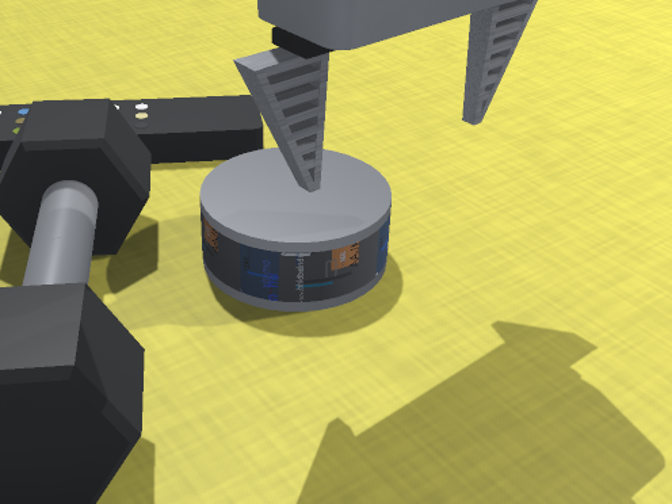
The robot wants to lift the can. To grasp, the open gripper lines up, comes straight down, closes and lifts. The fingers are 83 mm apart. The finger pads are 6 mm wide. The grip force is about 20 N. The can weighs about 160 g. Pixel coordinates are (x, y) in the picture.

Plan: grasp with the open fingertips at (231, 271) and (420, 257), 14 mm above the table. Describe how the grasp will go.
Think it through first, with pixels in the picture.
Way in: a finger hits the can at (224, 225).
Answer: A finger hits the can on the way in.
